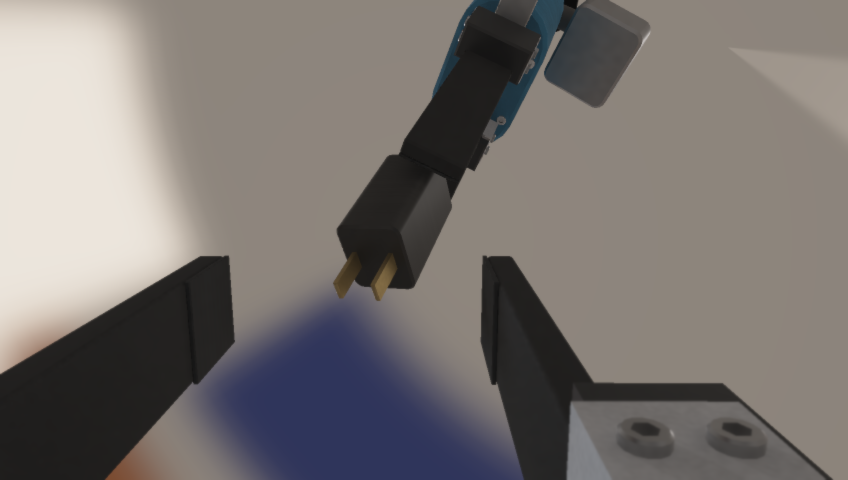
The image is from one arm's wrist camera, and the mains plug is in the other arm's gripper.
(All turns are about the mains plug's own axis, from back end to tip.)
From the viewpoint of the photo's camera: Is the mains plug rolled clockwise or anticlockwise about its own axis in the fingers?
anticlockwise
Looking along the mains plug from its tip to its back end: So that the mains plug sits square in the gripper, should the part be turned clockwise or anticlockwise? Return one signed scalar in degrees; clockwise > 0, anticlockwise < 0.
31.9
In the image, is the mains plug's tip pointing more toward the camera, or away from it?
toward
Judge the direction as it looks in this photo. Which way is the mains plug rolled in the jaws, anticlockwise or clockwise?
anticlockwise
